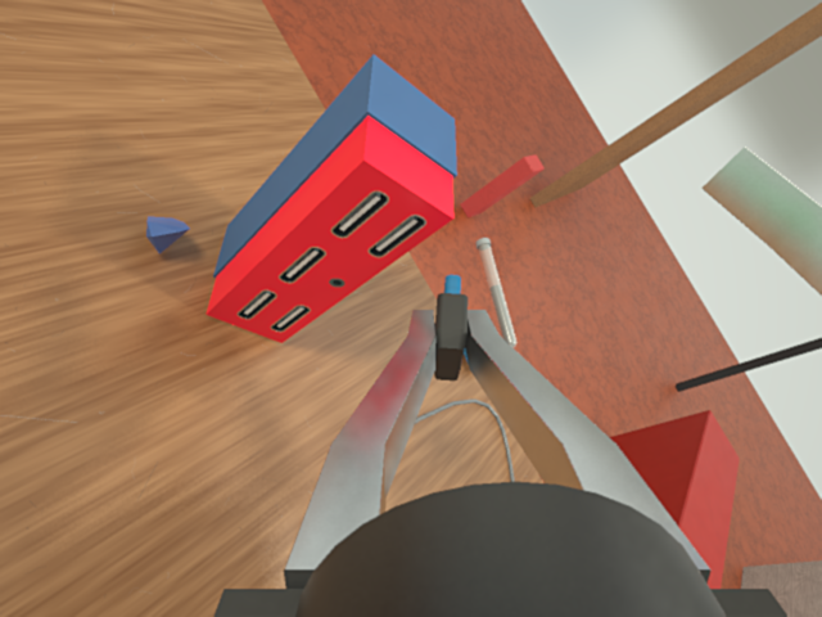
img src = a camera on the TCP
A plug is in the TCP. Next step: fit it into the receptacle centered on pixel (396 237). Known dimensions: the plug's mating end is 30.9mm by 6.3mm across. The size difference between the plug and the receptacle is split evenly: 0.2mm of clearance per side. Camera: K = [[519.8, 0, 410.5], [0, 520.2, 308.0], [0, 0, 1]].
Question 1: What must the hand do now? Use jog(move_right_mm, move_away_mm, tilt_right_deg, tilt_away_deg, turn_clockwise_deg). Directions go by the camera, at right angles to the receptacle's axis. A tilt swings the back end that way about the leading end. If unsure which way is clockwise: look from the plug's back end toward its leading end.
jog(-23.1, -14.0, 3, 0, 41)
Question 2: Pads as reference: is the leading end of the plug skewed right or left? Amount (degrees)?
4° right
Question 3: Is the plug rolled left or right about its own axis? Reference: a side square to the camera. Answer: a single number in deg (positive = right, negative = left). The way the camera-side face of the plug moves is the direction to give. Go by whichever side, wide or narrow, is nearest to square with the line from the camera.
+2
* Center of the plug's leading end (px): [451, 296]
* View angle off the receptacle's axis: 49°
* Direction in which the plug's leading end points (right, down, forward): [0.08, -0.83, 0.55]
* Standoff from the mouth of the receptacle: 20 mm
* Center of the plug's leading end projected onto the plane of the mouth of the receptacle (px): [449, 258]
